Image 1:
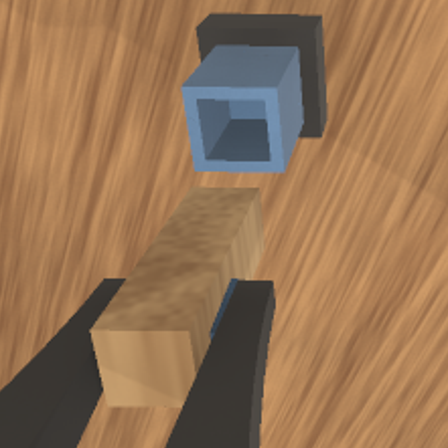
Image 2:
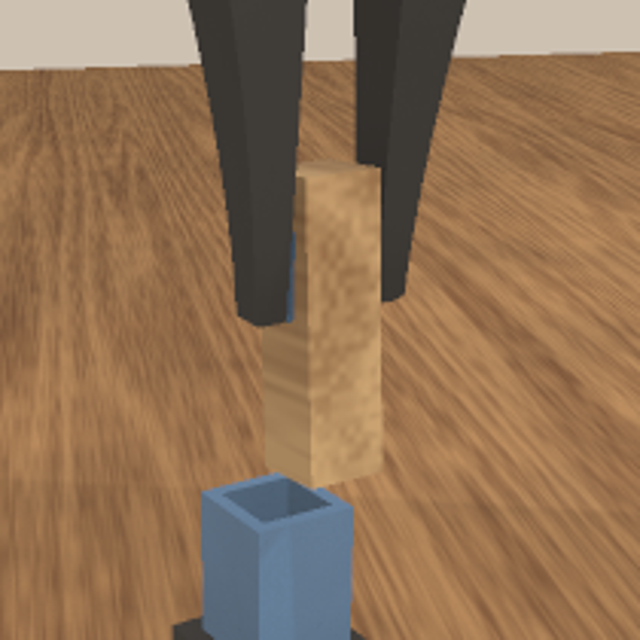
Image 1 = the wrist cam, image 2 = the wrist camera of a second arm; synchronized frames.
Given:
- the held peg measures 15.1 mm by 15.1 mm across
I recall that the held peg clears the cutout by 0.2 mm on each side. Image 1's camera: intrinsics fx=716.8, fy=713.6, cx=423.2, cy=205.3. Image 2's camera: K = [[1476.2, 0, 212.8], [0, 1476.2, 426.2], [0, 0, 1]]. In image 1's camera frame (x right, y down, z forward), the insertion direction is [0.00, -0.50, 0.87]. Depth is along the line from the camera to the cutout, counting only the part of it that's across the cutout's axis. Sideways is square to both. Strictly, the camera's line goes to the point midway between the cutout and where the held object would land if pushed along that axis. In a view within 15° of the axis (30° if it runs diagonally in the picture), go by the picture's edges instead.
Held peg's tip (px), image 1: [229, 217]
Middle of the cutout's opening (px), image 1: [234, 131]
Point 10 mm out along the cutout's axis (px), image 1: [223, 149]
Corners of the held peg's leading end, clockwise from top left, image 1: [191, 187], [259, 187], [265, 247], [199, 246]
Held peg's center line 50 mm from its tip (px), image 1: [155, 353]
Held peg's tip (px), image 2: [323, 469]
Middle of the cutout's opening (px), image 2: [276, 499]
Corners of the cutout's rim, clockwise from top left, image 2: [221, 493], [288, 476], [332, 504], [263, 523]
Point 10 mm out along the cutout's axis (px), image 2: [276, 451]
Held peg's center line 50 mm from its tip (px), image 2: [318, 192]
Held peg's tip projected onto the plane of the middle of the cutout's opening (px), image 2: [322, 530]
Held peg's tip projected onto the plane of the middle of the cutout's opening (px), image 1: [241, 191]
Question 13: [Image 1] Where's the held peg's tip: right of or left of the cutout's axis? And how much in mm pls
Right, 8 mm
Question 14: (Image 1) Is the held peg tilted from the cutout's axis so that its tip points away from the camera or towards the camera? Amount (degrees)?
Away, 4 deg
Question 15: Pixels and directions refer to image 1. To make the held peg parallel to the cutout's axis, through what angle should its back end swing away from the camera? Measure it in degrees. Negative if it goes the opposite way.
4
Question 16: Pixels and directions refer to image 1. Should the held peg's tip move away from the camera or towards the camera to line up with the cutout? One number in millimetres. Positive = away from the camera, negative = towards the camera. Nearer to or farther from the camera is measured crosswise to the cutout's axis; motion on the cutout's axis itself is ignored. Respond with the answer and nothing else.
-14
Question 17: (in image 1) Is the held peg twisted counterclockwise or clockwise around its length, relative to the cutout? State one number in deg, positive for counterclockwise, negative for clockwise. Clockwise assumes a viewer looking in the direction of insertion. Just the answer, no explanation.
0
